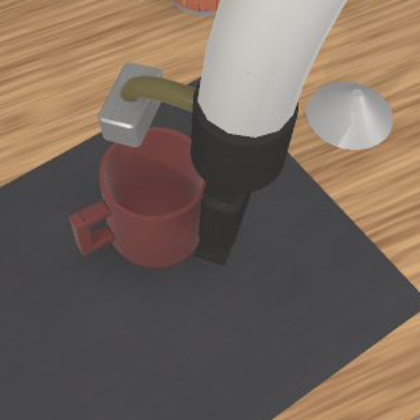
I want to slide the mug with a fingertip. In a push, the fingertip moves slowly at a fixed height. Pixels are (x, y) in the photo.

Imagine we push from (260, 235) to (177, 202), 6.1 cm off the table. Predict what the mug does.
It slides along with almost no turn.
